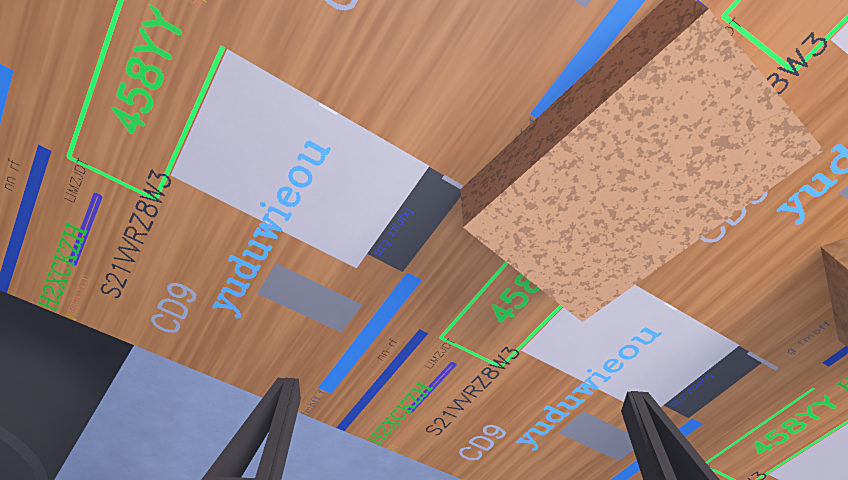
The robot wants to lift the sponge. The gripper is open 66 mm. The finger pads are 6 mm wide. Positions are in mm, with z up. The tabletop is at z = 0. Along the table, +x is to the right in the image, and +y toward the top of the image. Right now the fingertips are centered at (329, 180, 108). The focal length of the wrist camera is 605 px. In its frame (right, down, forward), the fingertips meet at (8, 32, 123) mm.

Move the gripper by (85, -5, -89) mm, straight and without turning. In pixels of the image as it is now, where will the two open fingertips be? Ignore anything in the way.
(611, 197) and (810, 205)

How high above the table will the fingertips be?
19 mm

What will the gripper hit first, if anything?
The sponge
